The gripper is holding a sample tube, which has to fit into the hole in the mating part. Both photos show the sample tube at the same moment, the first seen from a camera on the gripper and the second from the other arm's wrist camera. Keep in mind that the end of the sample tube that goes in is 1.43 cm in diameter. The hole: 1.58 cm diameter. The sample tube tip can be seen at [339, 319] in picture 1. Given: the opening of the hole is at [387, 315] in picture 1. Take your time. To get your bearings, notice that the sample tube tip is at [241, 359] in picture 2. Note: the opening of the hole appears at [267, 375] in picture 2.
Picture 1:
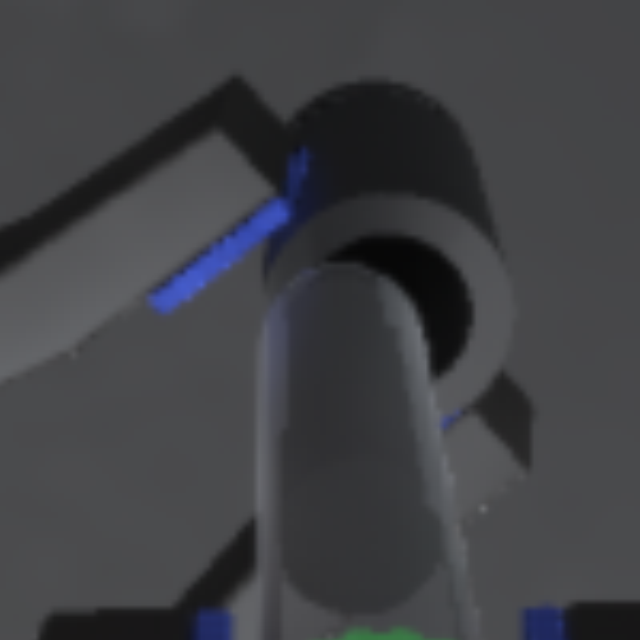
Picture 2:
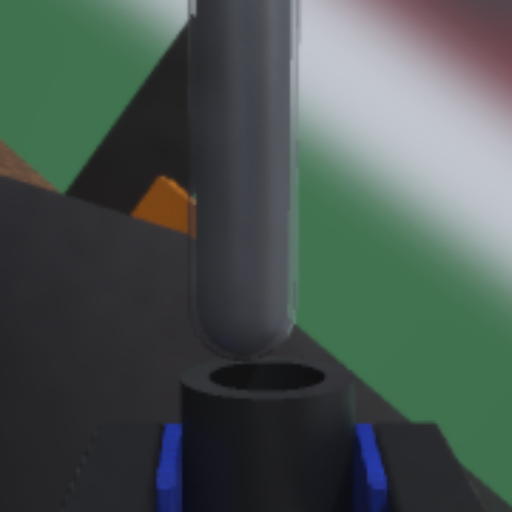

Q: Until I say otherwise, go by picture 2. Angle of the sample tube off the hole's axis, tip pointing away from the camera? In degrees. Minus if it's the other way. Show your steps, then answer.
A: If it were straight, the sample tube would be seen about 77° from end-on
It's seen about 77° from end-on
Its tail end leans 77 - 77 = 0°
=> 0

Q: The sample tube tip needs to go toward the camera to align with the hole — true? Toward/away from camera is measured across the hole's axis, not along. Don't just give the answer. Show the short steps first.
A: Picture 2: tip at [241, 359], hole at [267, 375]
Picture 1: tip at [339, 319], hole at [387, 315]
Let g be the gap along the axis, d the offset away from picture 2's camera, and s the offset to the right in picture 2
s ≈ -3.3 mm
In picture 2 it looks 2.2 mm out along the axis: 0.97 g + 0.25 d = 2.2
In picture 1 it looks -4.4 mm across the axis (right is positive): 0.83 d + 0.55 s = -4.4
Solving: g = 3.1 mm, d = -3.1 mm
=> no

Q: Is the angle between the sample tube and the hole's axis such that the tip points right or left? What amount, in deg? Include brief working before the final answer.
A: Tip at [241, 359]
30 mm back along its center line: [243, 130]
If it were straight, that would be at [240, 130]
The difference has a component of 2.9 px right
At about 7.73 px/mm, that's 2.9 / 7.73 = 0.4 mm
Its tail end leans asin(0.4 / 30) = 1° that way, so its tip points left
=> left, 1°

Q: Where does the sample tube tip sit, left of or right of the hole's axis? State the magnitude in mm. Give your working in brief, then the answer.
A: Tip at [241, 359], hole at [267, 375]
Gap along the axis ≈ 3.0 mm
Pushed straight in, it lands at [242, 381]
Its miss has a component of 25.1 px left
Scale that way ≈ 7.51 px/mm
Offset = 25.1 / 7.51 = 3.3 mm
=> left, 3.3 mm

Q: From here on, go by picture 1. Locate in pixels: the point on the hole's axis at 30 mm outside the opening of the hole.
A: [400, 435]

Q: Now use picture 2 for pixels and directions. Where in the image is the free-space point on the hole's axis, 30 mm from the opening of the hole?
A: [266, 153]

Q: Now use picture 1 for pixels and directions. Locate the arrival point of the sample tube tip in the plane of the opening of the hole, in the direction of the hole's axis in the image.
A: [338, 309]

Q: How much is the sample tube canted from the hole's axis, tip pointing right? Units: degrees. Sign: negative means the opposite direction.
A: -1

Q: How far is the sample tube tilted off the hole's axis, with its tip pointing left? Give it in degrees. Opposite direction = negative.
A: 1

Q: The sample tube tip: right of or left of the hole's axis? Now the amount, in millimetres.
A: left, 4.4 mm
